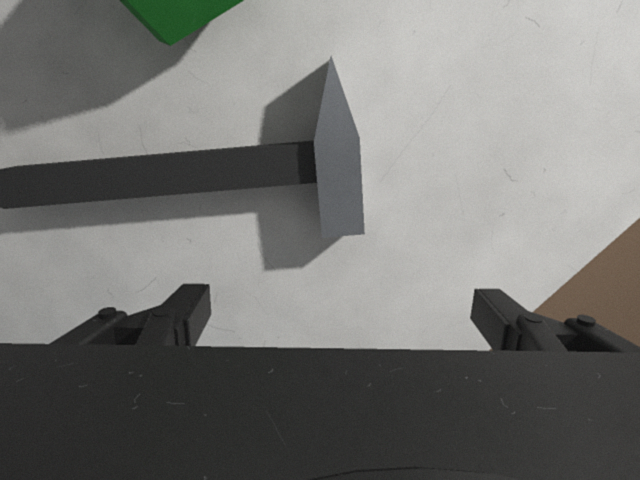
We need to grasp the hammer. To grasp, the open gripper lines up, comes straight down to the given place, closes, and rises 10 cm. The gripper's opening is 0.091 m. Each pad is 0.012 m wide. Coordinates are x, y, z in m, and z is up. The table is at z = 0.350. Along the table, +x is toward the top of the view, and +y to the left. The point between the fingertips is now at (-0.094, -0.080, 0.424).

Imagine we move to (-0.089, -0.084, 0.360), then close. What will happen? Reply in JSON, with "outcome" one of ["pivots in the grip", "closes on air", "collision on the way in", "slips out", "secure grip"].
{"outcome": "secure grip"}

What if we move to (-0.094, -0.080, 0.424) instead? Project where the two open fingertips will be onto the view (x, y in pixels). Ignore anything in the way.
(210, 296) and (472, 301)

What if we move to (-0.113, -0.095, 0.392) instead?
(266, 304) and (473, 307)

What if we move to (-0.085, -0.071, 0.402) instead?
(200, 253) and (431, 257)
